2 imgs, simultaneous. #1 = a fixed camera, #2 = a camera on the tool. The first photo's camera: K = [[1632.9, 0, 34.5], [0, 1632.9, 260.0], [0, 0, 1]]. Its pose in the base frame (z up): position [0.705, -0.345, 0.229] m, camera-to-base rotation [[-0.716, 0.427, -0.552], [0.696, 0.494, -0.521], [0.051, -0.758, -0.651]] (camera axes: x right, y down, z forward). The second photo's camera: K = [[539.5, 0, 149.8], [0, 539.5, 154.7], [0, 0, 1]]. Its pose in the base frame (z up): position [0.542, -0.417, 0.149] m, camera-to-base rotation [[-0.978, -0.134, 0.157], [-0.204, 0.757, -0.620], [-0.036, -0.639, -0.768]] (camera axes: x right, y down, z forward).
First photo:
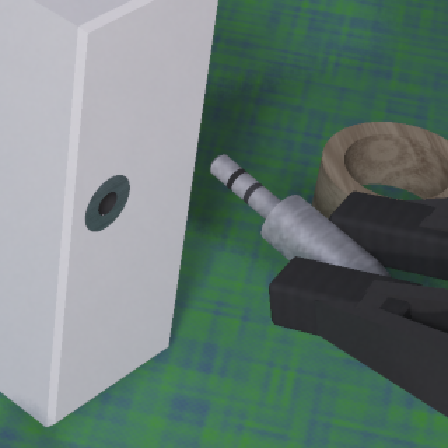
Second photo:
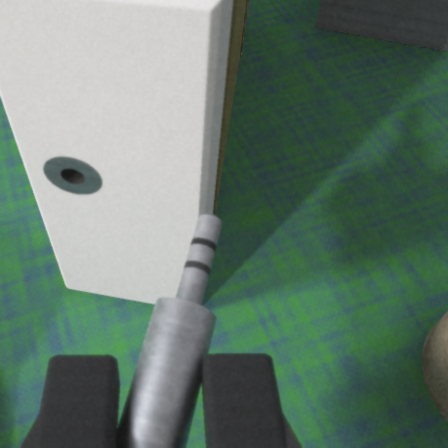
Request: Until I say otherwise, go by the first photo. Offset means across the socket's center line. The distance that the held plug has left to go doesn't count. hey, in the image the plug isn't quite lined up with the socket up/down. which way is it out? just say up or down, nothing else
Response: up
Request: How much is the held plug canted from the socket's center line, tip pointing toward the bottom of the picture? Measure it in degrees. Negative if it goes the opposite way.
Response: -8
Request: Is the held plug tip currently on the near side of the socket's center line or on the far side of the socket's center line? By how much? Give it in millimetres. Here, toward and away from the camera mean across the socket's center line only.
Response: Far side, 16.4 mm
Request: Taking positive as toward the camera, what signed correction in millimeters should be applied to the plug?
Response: +16.4 mm
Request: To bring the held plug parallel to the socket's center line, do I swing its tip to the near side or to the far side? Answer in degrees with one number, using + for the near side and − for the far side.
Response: 0
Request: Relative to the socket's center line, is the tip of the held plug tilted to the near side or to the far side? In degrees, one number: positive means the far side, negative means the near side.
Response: 0
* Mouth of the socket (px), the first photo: (107, 203)
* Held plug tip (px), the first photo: (216, 162)
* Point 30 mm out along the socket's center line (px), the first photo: (270, 311)
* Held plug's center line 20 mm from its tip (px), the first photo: (311, 242)
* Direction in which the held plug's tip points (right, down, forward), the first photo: [-0.62, -0.60, 0.51]
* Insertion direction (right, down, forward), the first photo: [-0.70, -0.49, 0.52]
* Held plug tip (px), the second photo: (211, 217)
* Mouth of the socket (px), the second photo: (72, 176)
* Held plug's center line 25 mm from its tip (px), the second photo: (162, 398)
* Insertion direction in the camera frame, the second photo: [0.20, -0.76, 0.62]
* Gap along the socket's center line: 2.5 mm
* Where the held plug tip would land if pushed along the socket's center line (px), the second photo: (213, 203)
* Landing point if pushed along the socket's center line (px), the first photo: (204, 154)
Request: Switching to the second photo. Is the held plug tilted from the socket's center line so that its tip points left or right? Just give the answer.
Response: Right
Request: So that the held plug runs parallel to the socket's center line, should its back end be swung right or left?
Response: Right
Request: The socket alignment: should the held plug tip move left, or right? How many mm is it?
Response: Left, 21.1 mm
